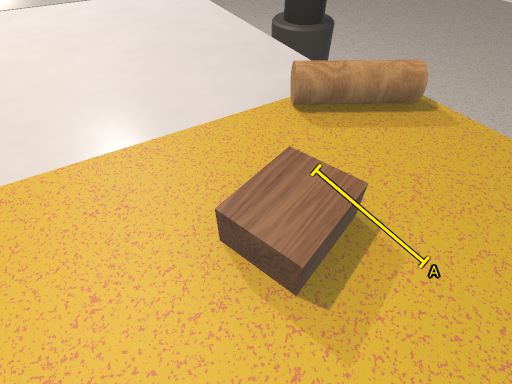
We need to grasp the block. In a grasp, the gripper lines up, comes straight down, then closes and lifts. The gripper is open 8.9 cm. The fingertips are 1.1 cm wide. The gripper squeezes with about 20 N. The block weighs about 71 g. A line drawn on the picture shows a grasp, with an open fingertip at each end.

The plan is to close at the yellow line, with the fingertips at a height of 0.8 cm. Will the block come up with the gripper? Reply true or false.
false

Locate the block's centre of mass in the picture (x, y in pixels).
[292, 212]
